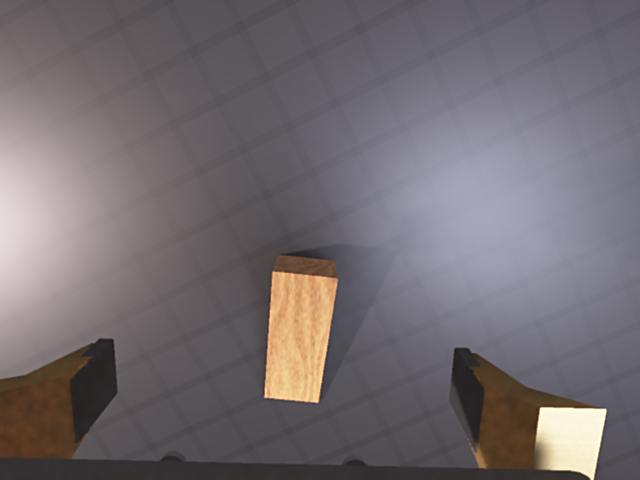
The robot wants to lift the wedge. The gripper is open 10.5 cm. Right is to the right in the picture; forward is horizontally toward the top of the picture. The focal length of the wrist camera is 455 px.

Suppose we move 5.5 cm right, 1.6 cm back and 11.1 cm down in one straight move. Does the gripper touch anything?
Yes

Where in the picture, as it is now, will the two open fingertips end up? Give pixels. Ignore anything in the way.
(302, 295) and (489, 300)

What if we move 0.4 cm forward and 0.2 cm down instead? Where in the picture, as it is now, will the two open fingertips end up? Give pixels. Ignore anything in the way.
(118, 351) and (450, 360)

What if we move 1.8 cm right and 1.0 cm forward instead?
(170, 335) and (509, 344)

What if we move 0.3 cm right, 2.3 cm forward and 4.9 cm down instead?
(171, 254) and (428, 262)

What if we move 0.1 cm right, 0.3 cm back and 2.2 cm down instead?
(146, 344) and (436, 351)

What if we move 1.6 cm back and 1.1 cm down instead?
(134, 393) and (439, 401)

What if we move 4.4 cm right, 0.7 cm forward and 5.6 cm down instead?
(273, 286) and (516, 293)
